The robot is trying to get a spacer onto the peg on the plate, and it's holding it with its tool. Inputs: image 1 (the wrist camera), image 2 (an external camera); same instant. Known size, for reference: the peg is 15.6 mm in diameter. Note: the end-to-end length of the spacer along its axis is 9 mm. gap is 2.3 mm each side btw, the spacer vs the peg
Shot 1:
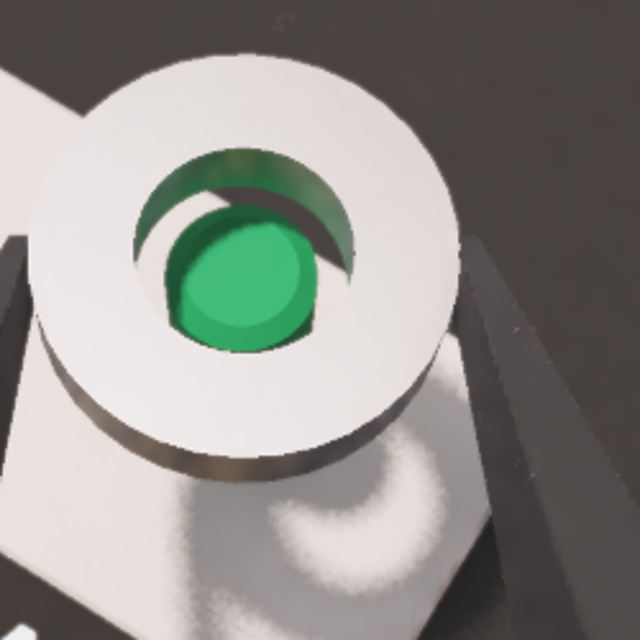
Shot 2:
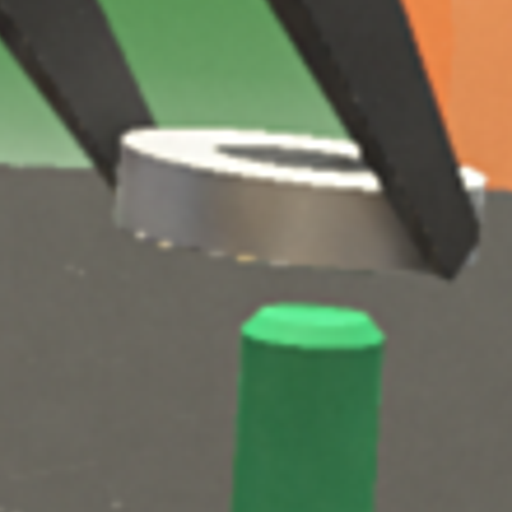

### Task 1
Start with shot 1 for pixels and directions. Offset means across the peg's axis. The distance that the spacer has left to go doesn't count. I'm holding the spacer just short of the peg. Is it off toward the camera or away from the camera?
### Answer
It's off toward the camera.

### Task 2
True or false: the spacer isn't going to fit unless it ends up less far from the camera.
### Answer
False

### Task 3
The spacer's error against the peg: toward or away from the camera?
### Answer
Toward

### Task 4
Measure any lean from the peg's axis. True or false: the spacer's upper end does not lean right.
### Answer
false

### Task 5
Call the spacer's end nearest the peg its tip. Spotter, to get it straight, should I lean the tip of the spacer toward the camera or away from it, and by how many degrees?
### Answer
Away from the camera, 2.7°

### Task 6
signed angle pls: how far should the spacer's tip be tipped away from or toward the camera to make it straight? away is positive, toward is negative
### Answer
+2.7°

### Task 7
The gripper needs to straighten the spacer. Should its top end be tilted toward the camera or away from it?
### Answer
toward
